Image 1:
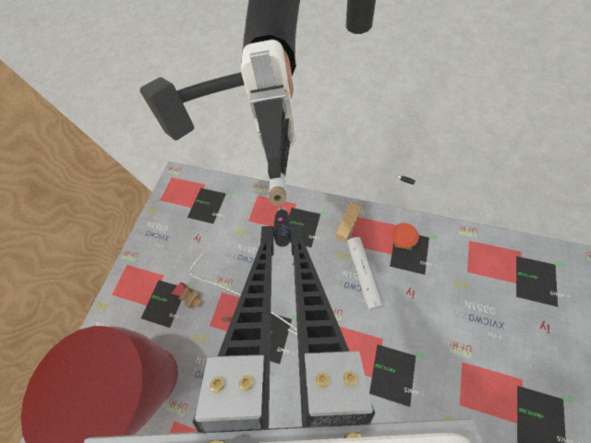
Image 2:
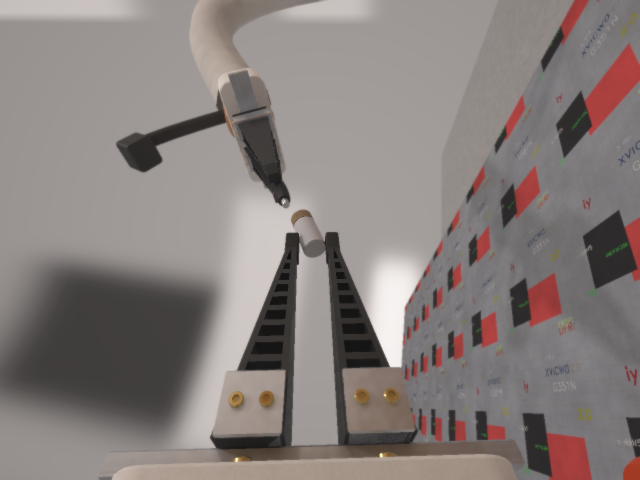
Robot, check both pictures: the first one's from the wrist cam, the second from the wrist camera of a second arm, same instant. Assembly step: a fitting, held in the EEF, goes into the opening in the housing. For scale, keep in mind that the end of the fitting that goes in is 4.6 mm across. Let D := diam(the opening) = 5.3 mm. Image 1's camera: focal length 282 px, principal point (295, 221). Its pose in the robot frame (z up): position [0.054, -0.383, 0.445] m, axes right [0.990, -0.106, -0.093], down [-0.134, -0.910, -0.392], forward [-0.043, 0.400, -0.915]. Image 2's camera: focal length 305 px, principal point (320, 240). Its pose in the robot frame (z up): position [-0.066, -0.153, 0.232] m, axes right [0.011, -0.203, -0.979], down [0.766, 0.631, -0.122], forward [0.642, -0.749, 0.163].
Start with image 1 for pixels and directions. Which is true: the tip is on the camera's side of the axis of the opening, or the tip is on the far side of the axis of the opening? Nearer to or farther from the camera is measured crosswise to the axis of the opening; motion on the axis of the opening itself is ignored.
camera's side
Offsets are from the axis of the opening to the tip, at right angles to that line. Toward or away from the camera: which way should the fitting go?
Away from the camera
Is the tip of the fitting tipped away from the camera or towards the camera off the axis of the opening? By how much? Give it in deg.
0.0 degrees
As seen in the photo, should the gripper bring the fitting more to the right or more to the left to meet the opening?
It should bring it more to the left.
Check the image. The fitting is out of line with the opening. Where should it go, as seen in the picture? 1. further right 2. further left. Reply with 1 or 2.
2
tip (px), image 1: (281, 209)
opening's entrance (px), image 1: (277, 198)
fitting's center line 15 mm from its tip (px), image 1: (282, 224)
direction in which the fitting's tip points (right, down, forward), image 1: [-0.05, -0.61, 0.79]
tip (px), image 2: (286, 205)
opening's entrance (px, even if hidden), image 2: (301, 218)
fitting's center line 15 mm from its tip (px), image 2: (281, 193)
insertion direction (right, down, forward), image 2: [0.30, 0.61, -0.73]
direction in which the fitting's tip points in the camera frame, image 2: [0.30, 0.61, -0.73]
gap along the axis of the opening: 21.2 mm
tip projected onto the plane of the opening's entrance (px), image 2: (294, 224)
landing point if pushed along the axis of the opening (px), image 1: (281, 192)
